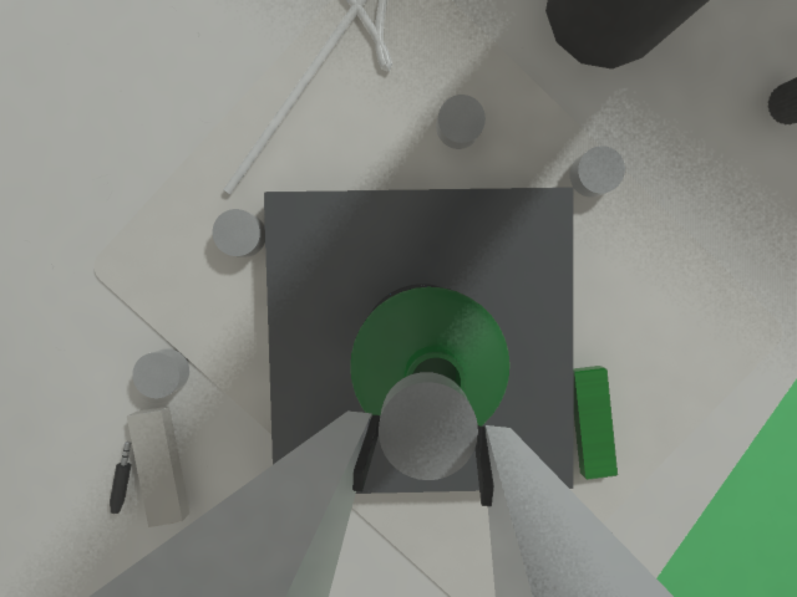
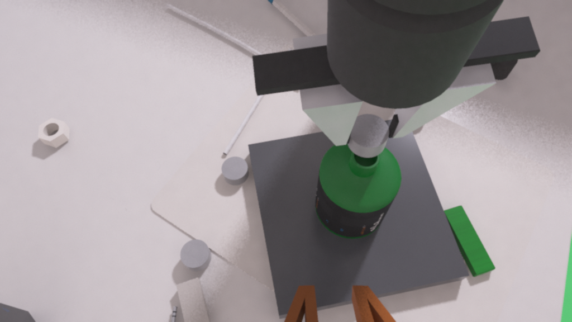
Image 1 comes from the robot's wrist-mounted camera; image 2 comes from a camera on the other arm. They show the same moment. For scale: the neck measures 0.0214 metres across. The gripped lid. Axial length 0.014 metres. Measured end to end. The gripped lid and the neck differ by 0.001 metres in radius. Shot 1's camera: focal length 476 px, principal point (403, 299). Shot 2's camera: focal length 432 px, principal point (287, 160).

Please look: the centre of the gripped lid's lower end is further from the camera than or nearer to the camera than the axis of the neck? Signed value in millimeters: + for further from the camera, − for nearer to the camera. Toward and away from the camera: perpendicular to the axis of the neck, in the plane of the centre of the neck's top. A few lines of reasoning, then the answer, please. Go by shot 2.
Shot 2: leading end at (366, 141), neck at (365, 156)
Shot 1: leading end at (426, 416), neck at (435, 382)
Let g be the gap along the axis, d the offset away from shot 2's camera, and s the offset to the right in shot 2
s ≈ -2.8 mm
In shot 2 it looks 9.9 mm out along the axis: 0.5 g + 0.86 d + 0.01 s = 9.9
In shot 1 it looks 8.2 mm out along the axis: 0.24 g - 0.62 d + 0.75 s = 8.2
Solving: g = 29.1 mm, d = -5.4 mm
Final answer: -5.4
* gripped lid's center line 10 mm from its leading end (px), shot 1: (427, 427)
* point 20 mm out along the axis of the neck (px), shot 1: (441, 396)
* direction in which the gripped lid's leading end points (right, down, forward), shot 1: [0.01, -0.05, 1.00]
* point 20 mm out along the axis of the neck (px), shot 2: (370, 142)
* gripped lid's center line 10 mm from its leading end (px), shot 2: (368, 133)
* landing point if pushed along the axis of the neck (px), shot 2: (360, 161)
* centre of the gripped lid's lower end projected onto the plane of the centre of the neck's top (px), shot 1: (421, 391)
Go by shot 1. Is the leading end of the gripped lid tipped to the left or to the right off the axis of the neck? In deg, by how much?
right, 1°
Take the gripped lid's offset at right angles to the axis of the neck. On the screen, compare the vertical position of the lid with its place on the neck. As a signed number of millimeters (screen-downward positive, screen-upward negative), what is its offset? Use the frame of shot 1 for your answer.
+3.3 mm
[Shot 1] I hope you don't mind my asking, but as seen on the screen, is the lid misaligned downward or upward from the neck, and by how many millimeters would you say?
Downward, 3.3 mm
